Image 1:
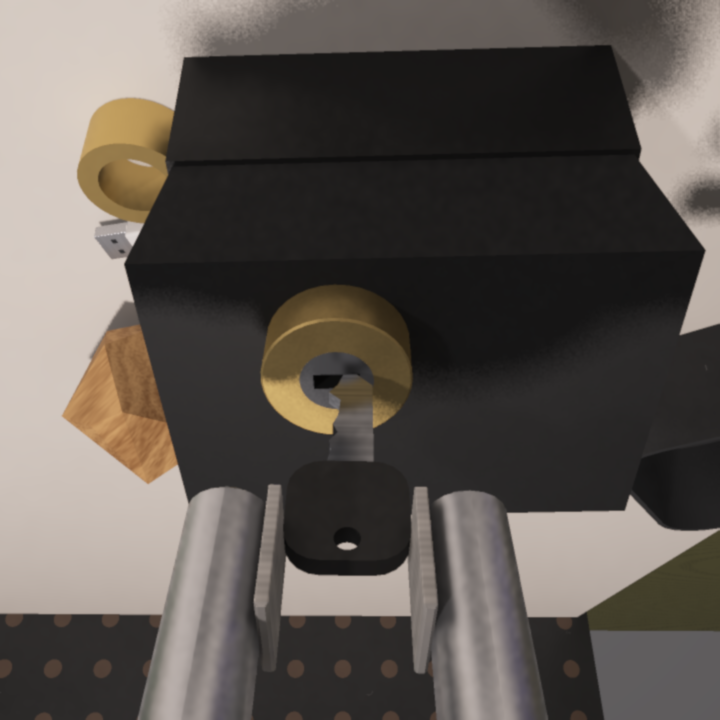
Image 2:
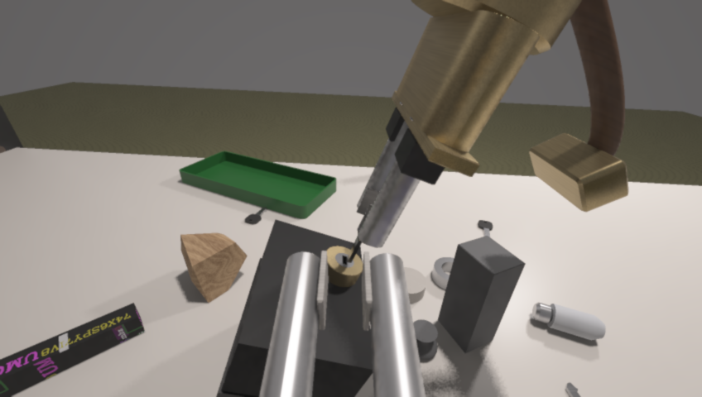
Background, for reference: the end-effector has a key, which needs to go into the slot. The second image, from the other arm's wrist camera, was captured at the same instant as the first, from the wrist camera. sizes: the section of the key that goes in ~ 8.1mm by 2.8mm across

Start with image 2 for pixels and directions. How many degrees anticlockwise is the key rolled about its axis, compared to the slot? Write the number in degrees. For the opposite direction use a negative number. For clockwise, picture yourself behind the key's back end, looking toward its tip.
-3

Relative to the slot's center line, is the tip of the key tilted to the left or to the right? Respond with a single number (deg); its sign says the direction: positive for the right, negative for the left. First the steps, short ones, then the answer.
Tip at [348, 261]
10 mm back along its center line: [353, 250]
If it were straight, that would be at [353, 250]
The difference has a component of 0.2 px to the left
At about 1.48 px/mm, that's 0.2 / 1.48 = 0.1 mm
Its back end leans asin(0.1 / 10) = 1° that way, so its tip points to the right
Answer: +1
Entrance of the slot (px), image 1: [336, 381]
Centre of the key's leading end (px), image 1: [350, 380]
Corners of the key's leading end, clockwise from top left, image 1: [343, 374], [356, 374], [356, 385], [343, 385]
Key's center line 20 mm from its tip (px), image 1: [348, 459]
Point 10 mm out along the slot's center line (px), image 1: [335, 417]
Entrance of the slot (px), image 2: [344, 260]
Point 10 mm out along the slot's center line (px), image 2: [350, 249]
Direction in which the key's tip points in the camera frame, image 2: [-0.37, 0.81, 0.45]
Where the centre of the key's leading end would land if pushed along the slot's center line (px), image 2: [347, 263]
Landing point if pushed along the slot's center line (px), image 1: [350, 374]
